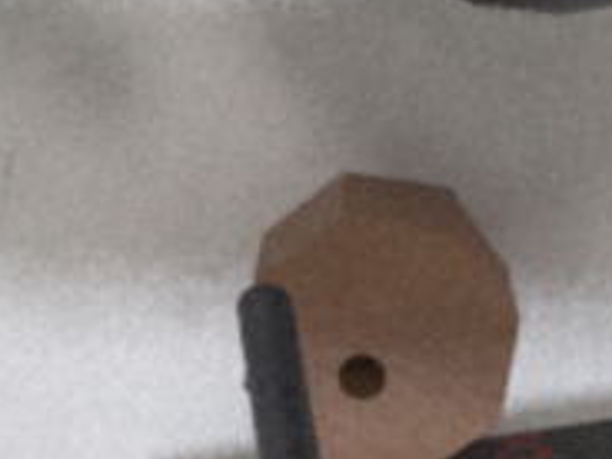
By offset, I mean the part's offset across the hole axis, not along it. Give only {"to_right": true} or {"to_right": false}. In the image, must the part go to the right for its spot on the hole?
{"to_right": true}
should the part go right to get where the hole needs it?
yes
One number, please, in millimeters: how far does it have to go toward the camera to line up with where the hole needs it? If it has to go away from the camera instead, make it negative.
-21 mm
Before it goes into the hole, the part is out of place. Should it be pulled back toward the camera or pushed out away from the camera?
Pushed out
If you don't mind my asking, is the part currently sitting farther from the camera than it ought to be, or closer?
closer
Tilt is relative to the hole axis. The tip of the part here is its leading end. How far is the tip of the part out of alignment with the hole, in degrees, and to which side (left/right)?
10 degrees, left
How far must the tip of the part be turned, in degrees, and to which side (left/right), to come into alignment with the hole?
10 degrees, right
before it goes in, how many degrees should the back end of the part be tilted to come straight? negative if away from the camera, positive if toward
+17°
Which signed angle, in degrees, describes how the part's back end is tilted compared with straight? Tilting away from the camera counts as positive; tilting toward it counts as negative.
+17°
